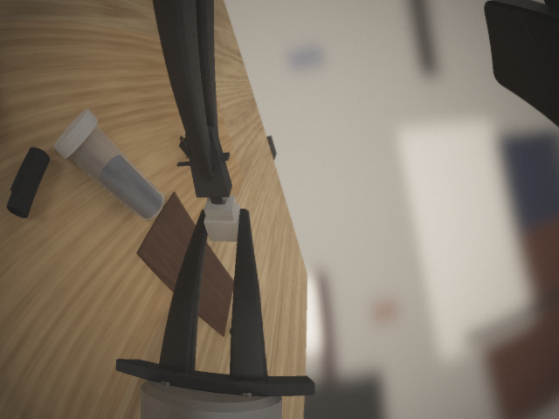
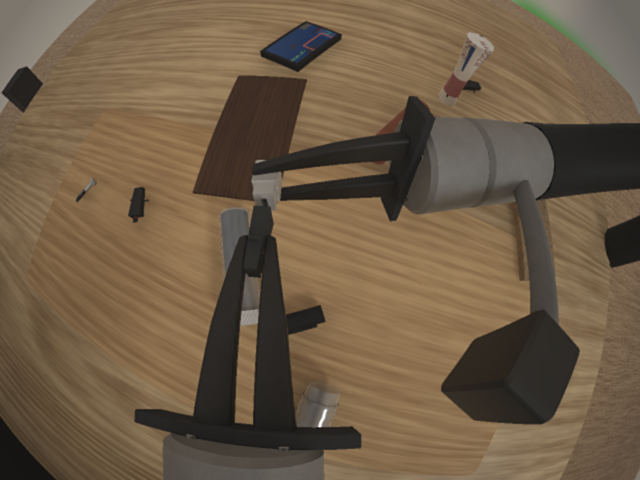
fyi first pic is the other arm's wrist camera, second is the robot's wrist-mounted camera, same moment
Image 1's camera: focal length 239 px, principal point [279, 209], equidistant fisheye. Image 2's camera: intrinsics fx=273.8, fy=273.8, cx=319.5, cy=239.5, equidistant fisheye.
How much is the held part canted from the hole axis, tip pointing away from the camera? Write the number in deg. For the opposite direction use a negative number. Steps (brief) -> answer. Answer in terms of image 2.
If it were straight, the held part would be seen about 52° from end-on
It's seen about 56° from end-on
Its rear end leans 56 - 52 = 4° away from the camera, so its tip points towards the camera
Answer: -4
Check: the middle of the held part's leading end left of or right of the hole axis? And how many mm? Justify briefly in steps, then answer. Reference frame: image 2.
Tip at [266, 204], hole at [264, 202]
Gap along the axis ≈ 1.1 mm
Pushed straight in, it lands at [266, 203]
Its miss has a component of 2.2 px right
Scale that way ≈ 1.88 px/mm
Offset = 2.2 / 1.88 = 1.2 mm
Answer: 1.2 mm right
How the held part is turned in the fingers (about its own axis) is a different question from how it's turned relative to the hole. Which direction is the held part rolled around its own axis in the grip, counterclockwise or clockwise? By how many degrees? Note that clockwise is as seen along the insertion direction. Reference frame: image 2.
2° clockwise
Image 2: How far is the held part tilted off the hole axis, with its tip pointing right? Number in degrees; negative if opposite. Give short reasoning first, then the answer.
Tip at [266, 204]
30 mm back along its center line: [255, 256]
If it were straight, that would be at [260, 255]
The difference has a component of 4.6 px left
At about 2.11 px/mm, that's 4.6 / 2.11 = 2.2 mm
Its rear end leans asin(2.2 / 30) = 4° that way, so its tip points right
Answer: +4
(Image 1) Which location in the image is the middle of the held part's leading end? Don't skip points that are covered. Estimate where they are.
[217, 202]
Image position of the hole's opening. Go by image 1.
[219, 202]
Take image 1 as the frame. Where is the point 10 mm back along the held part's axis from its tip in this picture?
[213, 185]
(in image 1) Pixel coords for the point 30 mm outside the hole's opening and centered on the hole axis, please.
[209, 151]
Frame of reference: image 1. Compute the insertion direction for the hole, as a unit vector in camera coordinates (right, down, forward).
[-0.02, 0.68, 0.73]
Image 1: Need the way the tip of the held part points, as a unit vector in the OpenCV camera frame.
[0.03, 0.74, 0.67]
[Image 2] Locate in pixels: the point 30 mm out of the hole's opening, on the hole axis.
[258, 252]
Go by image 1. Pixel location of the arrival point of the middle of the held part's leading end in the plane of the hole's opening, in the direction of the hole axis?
[217, 203]
